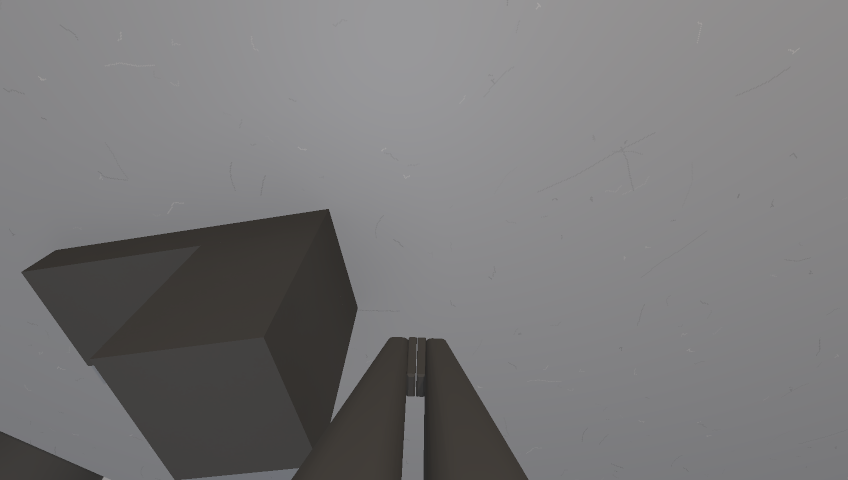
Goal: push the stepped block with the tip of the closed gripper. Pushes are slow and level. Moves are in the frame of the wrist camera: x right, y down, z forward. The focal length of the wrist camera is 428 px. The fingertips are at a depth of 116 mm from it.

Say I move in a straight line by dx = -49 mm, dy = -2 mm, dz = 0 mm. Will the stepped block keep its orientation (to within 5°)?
No
